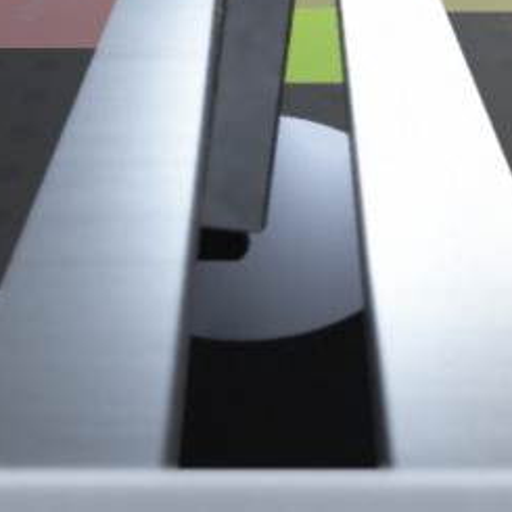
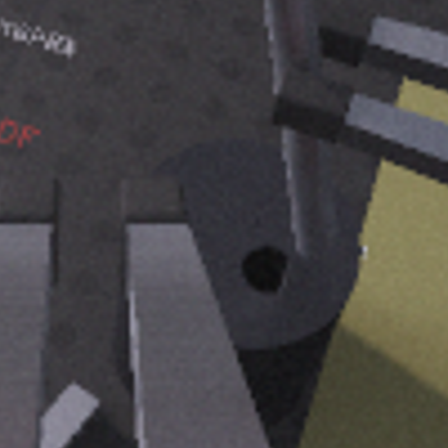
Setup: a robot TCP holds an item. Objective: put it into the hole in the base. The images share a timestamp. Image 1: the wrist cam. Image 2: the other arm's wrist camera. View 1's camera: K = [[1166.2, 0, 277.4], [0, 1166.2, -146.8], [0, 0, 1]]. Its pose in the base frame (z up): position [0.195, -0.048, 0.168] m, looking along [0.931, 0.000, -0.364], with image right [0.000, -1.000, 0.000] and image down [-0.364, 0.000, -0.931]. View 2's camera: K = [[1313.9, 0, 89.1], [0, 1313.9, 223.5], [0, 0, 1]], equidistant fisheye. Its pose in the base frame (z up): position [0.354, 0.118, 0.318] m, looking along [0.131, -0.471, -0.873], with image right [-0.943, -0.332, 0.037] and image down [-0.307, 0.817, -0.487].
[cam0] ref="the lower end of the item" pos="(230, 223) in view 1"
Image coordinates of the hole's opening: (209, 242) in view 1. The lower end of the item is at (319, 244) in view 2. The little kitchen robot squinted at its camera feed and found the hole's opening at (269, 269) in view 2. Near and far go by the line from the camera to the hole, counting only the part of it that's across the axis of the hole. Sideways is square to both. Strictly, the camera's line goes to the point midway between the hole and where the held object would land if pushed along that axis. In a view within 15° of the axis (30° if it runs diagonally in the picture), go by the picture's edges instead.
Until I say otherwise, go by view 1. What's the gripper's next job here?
Swing the item's rear end 8° left and 16° to the near side, pivoting on its tip. Shift the item 3.5 mm left and 9.8 mm to the far side. Then guide it straight in.
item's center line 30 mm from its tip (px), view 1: (254, 33)
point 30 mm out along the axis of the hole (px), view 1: (205, 87)
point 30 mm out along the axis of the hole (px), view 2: (290, 207)
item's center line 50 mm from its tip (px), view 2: (303, 90)
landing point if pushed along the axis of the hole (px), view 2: (310, 267)
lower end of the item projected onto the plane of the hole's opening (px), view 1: (231, 283)
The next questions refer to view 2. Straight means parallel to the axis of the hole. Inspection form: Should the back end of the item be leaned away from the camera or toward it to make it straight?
The back end should be leaned 7° toward the camera.
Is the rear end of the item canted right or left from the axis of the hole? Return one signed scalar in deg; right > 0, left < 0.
-17
